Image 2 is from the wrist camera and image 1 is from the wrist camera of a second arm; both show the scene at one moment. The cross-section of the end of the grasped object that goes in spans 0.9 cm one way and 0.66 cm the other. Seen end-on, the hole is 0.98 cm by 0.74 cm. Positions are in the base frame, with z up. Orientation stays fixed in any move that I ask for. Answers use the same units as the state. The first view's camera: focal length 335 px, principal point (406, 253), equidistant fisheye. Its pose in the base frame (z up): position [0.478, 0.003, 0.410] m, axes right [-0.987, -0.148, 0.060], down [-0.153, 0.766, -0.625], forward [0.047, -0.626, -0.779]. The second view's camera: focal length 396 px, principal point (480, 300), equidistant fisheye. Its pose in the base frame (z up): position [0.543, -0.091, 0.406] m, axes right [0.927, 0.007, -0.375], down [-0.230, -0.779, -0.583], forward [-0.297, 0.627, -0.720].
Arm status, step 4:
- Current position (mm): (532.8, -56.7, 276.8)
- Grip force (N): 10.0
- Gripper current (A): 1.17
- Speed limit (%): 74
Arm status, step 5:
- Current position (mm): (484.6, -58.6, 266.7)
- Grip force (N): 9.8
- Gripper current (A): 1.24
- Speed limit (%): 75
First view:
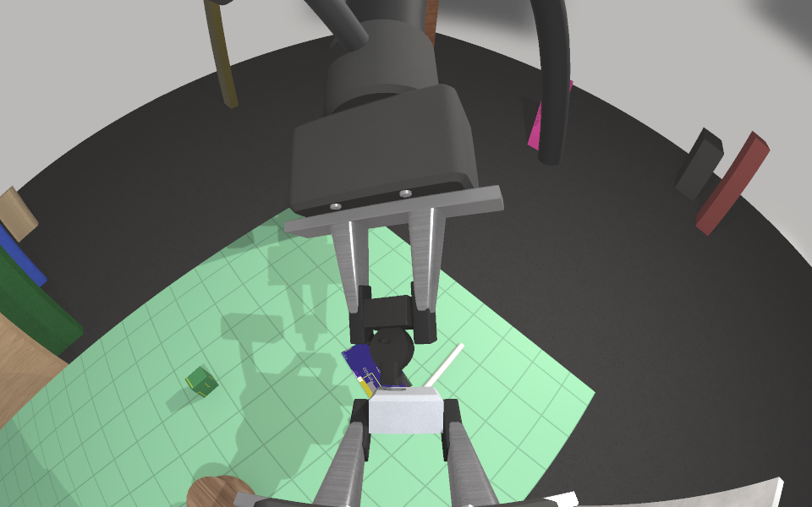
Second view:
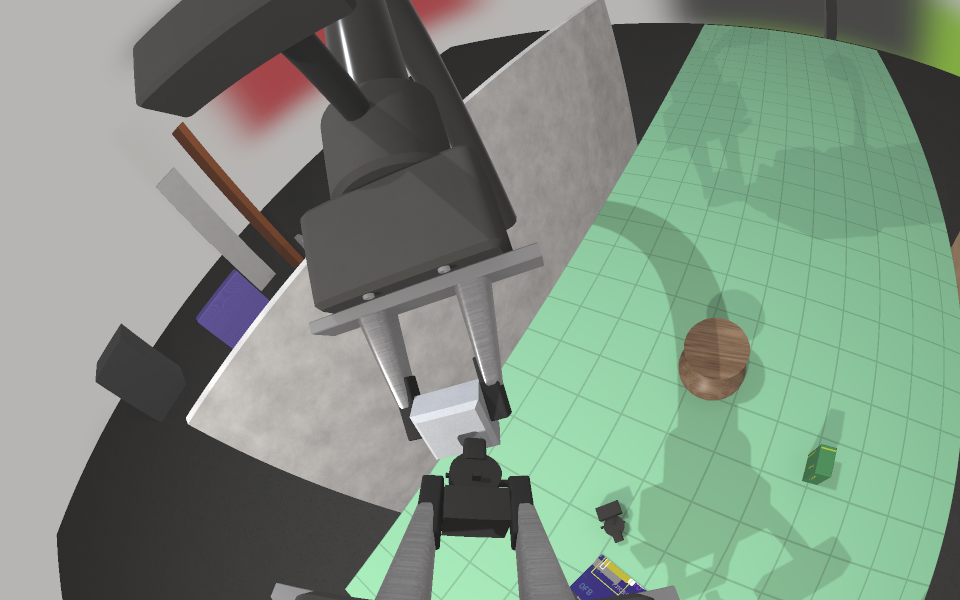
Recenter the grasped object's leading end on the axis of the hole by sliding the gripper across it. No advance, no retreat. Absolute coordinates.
(483.0, -58.5, 267.5)

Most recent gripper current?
1.24 A

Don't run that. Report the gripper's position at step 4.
(532.8, -56.7, 276.8)
